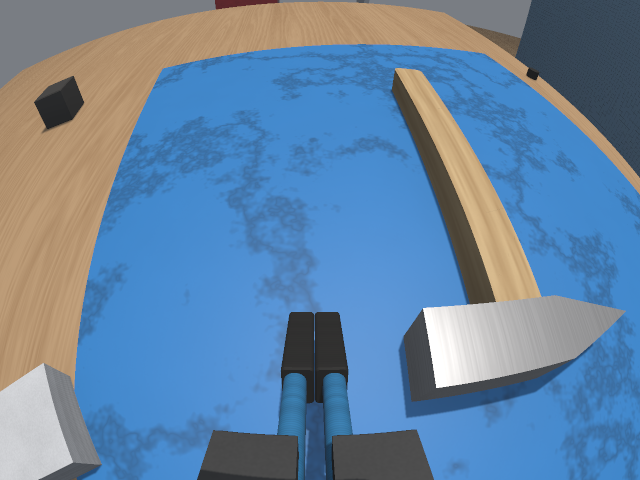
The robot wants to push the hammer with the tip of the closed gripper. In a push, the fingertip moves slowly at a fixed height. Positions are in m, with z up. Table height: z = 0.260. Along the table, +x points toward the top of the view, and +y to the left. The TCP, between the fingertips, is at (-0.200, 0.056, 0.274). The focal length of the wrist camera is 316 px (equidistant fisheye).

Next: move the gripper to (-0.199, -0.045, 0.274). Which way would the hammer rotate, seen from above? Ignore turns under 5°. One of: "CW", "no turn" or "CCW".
CCW

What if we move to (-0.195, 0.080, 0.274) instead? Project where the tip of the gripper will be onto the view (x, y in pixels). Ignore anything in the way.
(249, 313)

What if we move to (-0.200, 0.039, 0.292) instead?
(367, 304)
